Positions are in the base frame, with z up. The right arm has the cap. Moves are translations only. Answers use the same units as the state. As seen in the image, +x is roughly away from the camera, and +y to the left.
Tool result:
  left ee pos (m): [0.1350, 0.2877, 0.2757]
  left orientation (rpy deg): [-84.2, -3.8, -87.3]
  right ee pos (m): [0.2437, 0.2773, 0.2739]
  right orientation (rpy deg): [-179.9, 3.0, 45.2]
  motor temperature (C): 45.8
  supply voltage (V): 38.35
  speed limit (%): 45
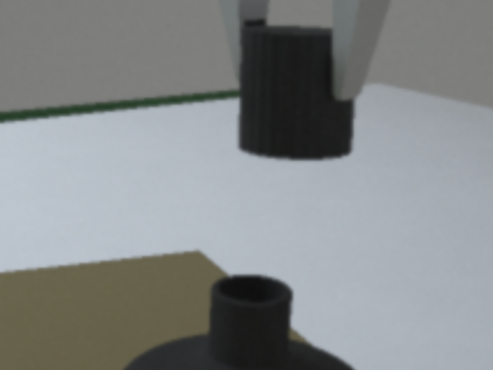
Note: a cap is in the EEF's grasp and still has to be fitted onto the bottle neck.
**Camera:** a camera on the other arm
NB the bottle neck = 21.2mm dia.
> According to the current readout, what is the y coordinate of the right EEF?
0.2773
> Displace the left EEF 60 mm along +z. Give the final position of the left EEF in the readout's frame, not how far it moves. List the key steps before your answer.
Now at [0.1350, 0.2877, 0.2757]
Move by [0.0000, 0.0000, 0.0600]
x: 0.1350 + 0.0000 = 0.1350
y: 0.2877 + 0.0000 = 0.2877
z: 0.2757 + 0.0600 = 0.3357
=> [0.1350, 0.2877, 0.3357]
